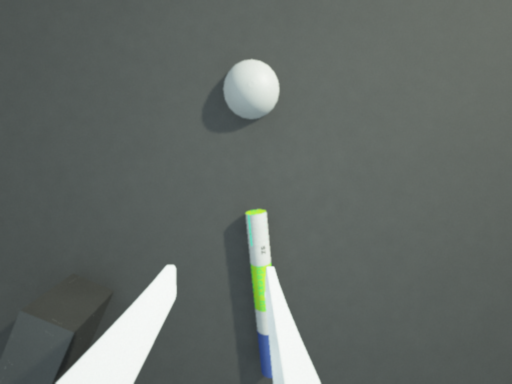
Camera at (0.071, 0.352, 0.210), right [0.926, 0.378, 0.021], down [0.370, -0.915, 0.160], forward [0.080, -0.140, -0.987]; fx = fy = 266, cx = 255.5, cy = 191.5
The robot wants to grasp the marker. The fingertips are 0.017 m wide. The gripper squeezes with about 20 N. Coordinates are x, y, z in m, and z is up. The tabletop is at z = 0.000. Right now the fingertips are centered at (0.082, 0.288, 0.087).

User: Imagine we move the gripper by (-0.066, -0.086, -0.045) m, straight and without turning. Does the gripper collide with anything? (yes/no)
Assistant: yes
